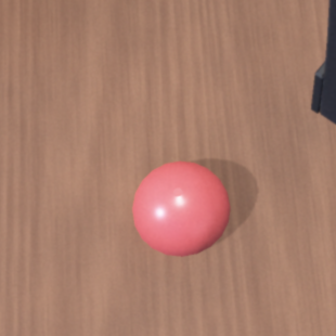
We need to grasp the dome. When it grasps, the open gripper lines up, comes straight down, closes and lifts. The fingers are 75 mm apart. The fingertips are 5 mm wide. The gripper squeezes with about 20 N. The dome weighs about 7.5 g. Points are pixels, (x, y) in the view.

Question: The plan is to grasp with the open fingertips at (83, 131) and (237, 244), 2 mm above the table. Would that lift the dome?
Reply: Yes.
